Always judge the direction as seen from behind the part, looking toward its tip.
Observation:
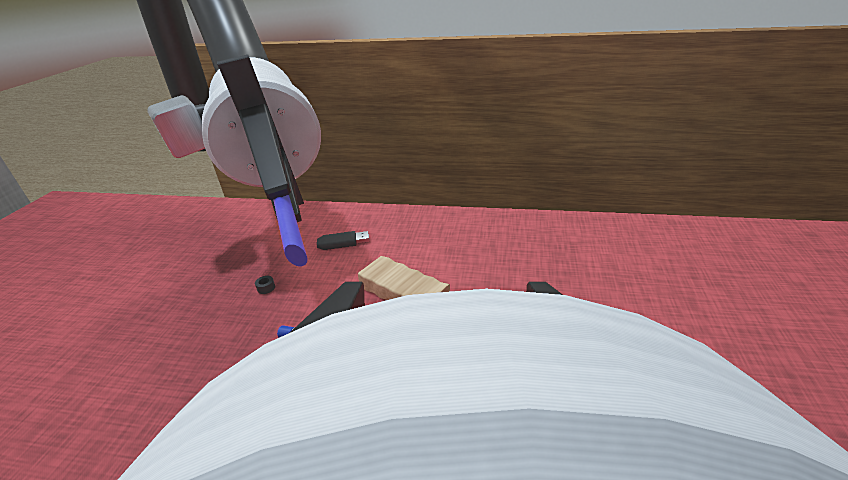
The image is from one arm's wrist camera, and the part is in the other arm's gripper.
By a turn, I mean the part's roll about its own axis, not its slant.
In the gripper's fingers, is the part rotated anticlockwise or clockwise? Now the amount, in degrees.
clockwise, 17°

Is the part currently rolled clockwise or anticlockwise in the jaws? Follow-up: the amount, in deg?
clockwise, 17°
